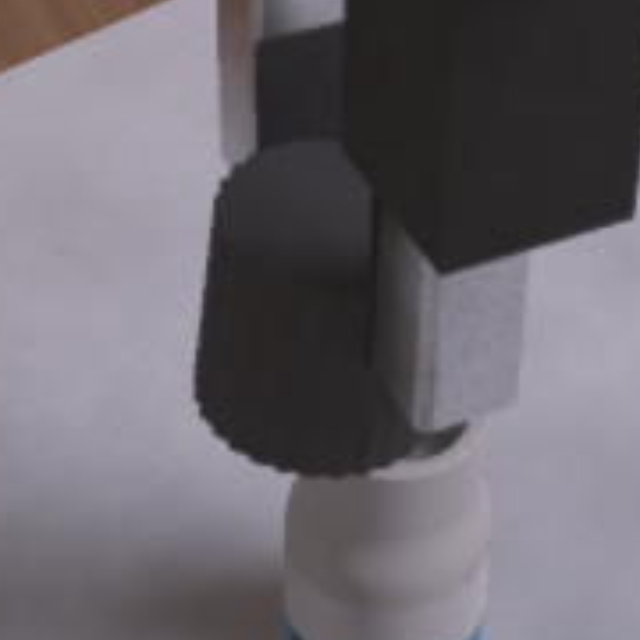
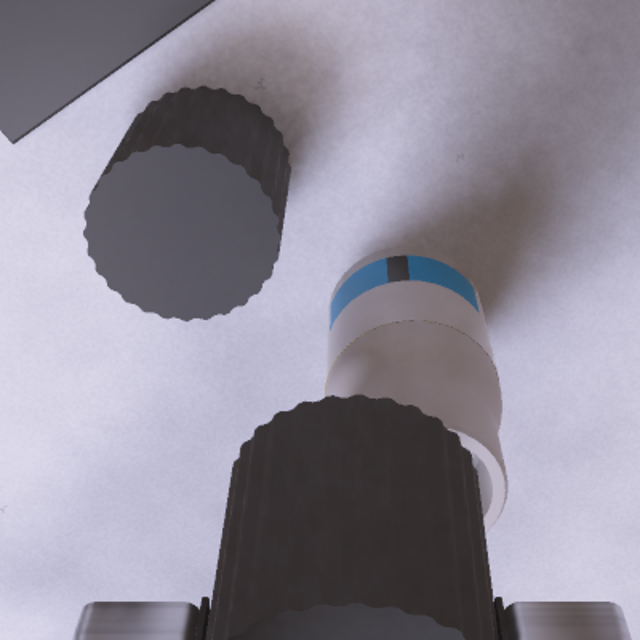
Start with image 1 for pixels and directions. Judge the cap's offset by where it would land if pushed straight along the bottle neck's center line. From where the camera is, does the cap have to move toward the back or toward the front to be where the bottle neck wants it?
back
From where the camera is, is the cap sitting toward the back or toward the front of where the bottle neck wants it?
front
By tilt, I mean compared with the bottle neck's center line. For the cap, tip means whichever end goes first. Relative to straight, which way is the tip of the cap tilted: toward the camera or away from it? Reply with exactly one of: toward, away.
toward
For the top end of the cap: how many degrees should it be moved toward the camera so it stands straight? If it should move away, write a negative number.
+2°
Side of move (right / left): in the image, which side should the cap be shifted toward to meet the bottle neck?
Right
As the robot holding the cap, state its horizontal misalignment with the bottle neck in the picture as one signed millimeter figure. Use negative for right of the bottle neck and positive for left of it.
+10.9 mm
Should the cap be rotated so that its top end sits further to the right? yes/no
no
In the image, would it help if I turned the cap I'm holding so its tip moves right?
Yes
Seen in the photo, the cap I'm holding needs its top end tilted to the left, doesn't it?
Yes
